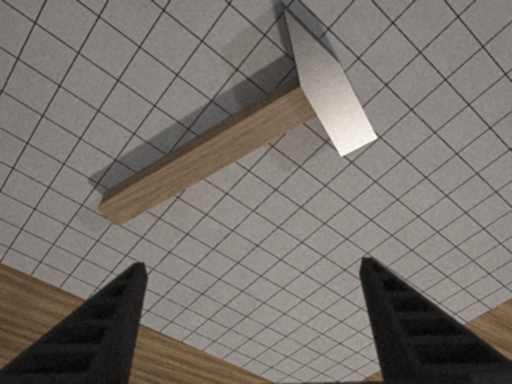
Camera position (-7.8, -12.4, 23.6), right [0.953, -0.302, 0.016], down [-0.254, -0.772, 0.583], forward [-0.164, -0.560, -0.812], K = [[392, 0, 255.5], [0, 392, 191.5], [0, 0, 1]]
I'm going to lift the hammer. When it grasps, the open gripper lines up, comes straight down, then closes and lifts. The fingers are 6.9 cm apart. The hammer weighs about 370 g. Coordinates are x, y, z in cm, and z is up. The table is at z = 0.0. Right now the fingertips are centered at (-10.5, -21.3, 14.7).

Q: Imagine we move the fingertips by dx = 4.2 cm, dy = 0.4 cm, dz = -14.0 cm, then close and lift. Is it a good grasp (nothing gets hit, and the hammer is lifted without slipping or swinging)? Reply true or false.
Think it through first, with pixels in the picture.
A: Open fingertips: (258, 72) and (375, 70)
Their height above the table: 0.7 cm
Way in: clear.
The fingers overlap it by 1.7 cm from their tips.
Width at the pads: 3.2 cm
Once gripped, the pads press on it about 10° from head-on.
Weight: about 370 g
Center of mass: (314, 98), 1.5 cm horizontally from the middle of where it's gripped
The pads can hold that.
Answer: true

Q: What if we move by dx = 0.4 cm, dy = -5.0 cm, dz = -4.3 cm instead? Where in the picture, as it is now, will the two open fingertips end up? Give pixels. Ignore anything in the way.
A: (220, 269) and (364, 266)

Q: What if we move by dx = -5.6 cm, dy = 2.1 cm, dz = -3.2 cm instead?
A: (5, 203) and (186, 199)
